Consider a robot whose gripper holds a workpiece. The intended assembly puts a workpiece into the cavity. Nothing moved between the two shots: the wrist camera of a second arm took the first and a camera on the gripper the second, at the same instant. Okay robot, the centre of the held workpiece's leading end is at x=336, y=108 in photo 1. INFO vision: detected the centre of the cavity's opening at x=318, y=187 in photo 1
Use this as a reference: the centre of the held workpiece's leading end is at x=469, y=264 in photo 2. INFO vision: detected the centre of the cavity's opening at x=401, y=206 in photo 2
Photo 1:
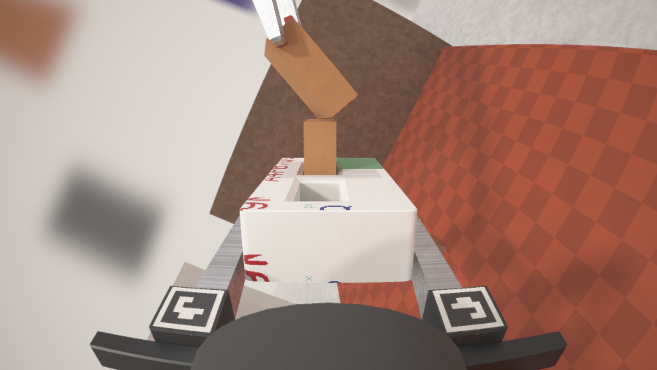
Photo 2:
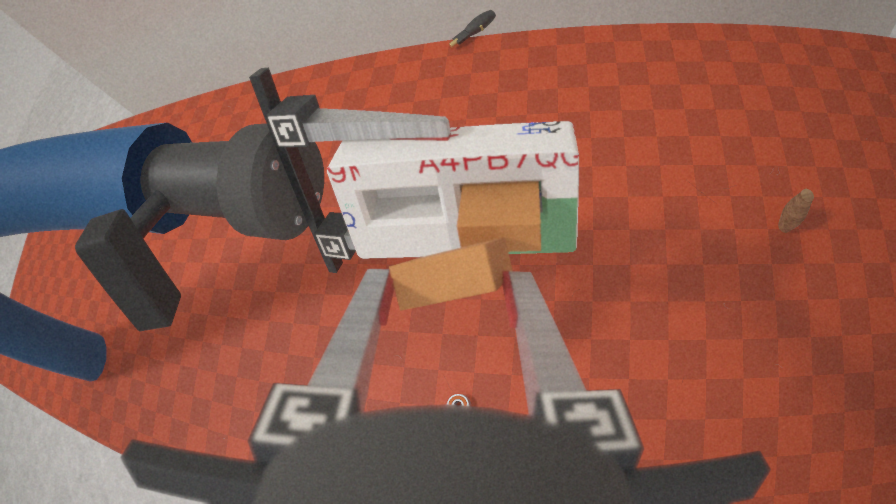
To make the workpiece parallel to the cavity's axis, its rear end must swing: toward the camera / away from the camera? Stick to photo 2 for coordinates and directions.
Away
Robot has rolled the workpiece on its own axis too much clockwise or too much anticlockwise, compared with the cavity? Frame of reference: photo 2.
anticlockwise
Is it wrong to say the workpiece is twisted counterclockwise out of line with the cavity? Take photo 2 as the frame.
No
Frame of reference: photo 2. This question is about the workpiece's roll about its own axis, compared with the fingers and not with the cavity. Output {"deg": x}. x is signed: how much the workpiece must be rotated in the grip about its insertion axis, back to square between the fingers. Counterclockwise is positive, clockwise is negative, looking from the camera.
{"deg": -15}
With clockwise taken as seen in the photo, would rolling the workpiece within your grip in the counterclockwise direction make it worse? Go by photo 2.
Yes
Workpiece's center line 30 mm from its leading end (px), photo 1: x=290, y=53
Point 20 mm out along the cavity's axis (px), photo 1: x=318, y=130
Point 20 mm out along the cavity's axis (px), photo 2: x=392, y=239
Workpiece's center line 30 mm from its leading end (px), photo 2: x=448, y=274
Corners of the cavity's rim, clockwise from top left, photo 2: x=360, y=193, x=436, y=188, x=443, y=219, x=369, y=223
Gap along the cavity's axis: 27.1 mm
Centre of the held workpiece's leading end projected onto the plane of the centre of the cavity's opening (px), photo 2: x=475, y=216
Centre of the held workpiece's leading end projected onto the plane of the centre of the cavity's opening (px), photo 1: x=336, y=171
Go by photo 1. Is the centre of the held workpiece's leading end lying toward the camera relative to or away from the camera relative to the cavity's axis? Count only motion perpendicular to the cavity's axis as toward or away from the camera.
Away
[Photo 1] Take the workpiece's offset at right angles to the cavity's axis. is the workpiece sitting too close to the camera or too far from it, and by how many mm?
too far from the camera, 29.4 mm
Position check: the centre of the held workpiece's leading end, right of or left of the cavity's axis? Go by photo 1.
Right
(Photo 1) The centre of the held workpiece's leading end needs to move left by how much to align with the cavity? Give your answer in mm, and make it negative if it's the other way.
7.0
